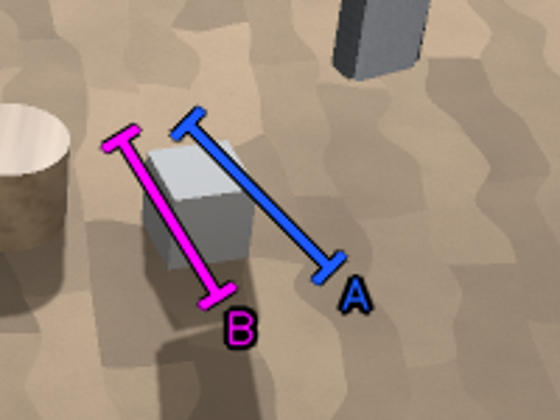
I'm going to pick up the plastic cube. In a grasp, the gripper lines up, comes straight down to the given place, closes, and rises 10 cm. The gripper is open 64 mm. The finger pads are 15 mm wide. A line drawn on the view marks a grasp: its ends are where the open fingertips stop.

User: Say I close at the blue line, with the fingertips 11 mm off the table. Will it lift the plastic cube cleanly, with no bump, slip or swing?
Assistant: Yes
